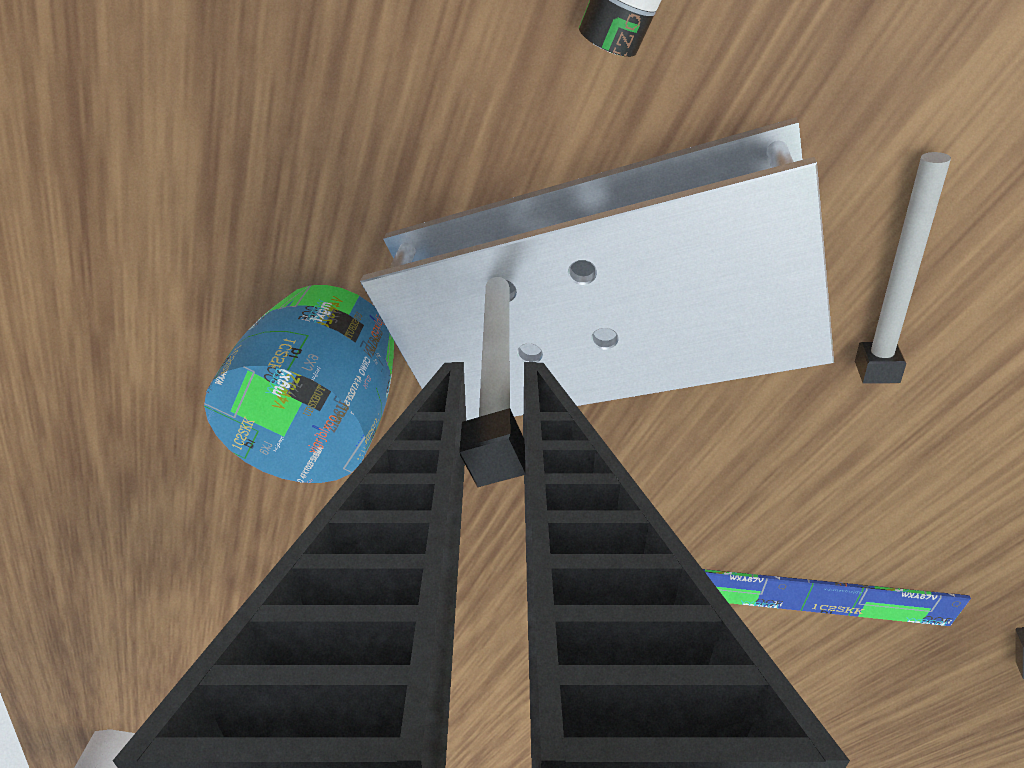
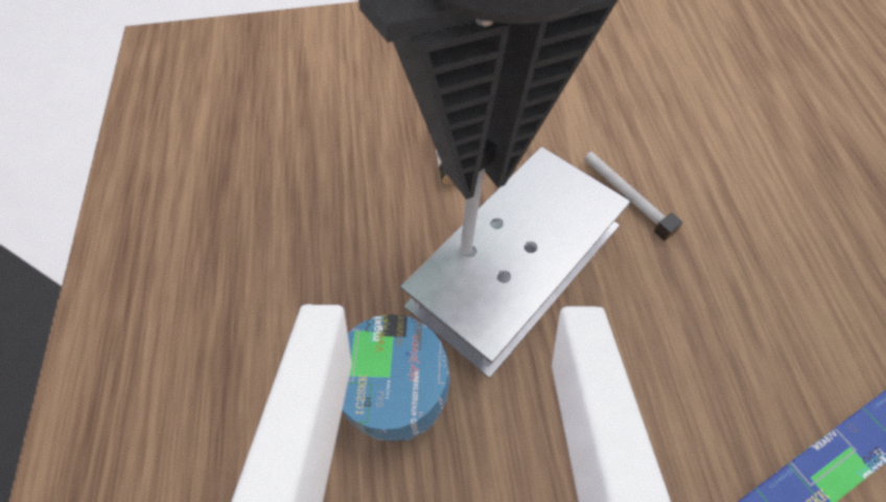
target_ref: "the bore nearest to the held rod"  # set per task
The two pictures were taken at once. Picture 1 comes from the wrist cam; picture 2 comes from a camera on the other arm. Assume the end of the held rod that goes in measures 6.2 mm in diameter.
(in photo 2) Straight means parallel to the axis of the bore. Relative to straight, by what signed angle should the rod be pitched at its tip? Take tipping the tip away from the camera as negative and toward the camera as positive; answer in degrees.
-9°

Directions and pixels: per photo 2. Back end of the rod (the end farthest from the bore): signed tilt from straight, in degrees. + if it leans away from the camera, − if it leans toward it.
9°

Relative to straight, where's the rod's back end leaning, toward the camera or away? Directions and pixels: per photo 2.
It's leaning away from the camera.

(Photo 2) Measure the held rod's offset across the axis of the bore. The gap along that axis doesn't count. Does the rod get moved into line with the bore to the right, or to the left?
right

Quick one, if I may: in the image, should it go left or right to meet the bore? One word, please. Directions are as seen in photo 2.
right

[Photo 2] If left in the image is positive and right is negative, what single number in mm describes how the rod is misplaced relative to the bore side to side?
+1.9 mm

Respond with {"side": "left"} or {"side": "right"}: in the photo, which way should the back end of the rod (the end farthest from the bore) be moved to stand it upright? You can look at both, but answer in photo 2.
{"side": "left"}
